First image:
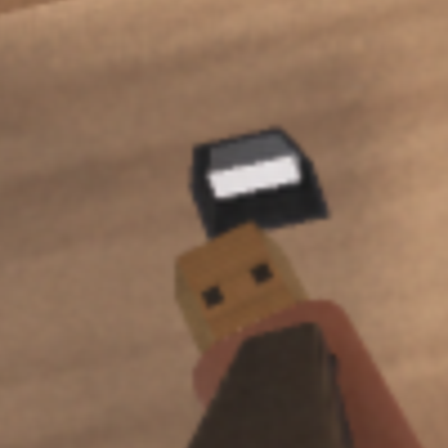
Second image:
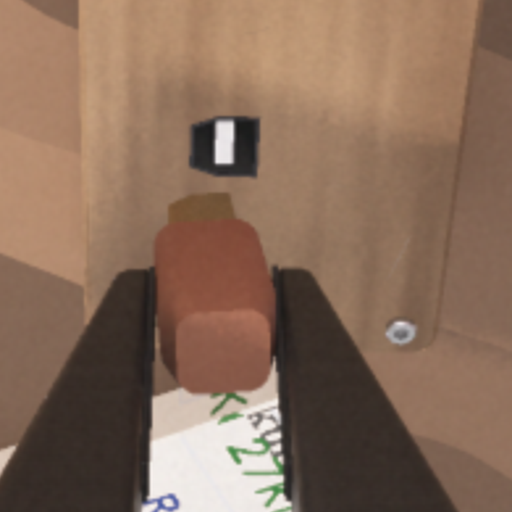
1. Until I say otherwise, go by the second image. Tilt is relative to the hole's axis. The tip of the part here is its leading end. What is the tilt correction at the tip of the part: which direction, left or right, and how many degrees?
Right, 4.4°
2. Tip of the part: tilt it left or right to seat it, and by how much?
Right by 4.4°
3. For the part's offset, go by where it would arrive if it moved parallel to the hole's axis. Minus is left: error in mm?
-3.2 mm
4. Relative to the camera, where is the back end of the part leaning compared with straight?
Toward the camera
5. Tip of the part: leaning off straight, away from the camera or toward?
Away
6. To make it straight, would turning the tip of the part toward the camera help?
Yes
